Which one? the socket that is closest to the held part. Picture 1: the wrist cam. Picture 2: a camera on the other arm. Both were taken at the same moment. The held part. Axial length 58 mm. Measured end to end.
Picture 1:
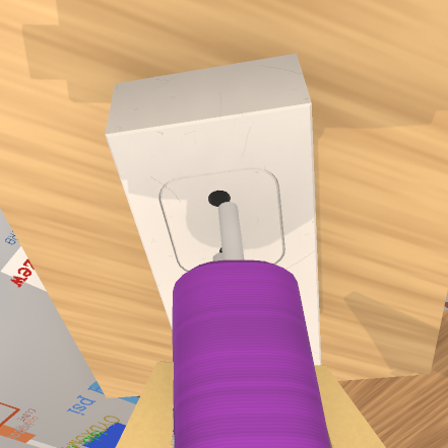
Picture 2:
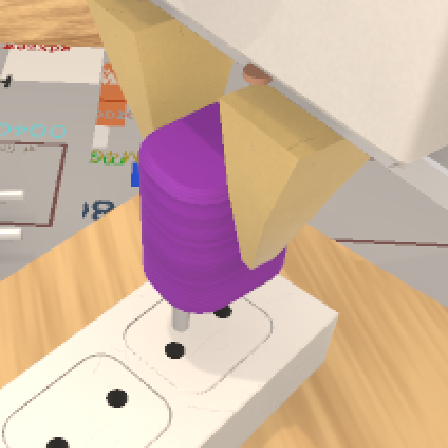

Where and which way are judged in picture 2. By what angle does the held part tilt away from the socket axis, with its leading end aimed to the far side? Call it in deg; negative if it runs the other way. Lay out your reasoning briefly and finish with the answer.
If it were straight, the held part would be seen about 41° from end-on
It's seen about 36° from end-on
Its back end leans 41 - 36 = 5° to the near side, so its leading end points to the far side
Answer: 5

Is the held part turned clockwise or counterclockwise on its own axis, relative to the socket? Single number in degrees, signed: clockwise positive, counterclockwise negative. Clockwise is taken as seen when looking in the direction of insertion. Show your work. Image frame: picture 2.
Across its leading end, its midline runs from [174, 329] to [245, 288]
Matched to the socket, that would run from [180, 336] to [238, 283]
So it's rolled about 12° clockwise
Answer: 12

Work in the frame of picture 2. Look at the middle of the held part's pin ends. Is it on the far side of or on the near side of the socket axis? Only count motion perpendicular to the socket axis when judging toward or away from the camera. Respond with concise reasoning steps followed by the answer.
Picture 2: leading end at [210, 308], socket at [199, 330]
Picture 1: leading end at [224, 232], socket at [224, 226]
Let g be the gap along the axis, d the offset away from picture 2's camera, and s the offset to the right in picture 2
s ≈ 2.2 mm
In picture 2 it looks 5.9 mm out along the axis: 0.64 g + 0.77 d - 0.01 s = 5.9
In picture 1 it looks 1.5 mm out along the axis: 0.71 g - 0.54 d - 0.45 s = 1.5
Solving: g = 5.7 mm, d = 2.9 mm
Answer: Far side

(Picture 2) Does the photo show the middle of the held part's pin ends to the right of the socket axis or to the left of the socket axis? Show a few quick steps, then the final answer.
Leading end at [210, 308], socket at [199, 330]
Gap along the axis ≈ 5.8 mm
Pushed straight in, it lands at [208, 323]
Its miss has a component of 8.3 px right
Scale that way ≈ 3.8 px/mm
Offset = 8.3 / 3.8 = 2.2 mm
Answer: Right
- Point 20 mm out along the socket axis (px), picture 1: [228, 290]
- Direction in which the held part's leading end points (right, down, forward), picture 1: [-0.01, -0.74, 0.68]
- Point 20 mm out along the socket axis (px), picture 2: [205, 278]
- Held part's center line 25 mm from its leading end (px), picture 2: [214, 246]
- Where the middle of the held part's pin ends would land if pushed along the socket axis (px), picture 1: [223, 215]

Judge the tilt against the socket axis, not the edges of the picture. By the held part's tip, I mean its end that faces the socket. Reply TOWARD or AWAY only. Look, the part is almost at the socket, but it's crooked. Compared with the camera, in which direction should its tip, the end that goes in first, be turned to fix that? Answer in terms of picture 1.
AWAY

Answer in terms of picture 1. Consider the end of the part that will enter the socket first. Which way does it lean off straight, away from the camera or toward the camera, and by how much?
Toward the camera, 6°
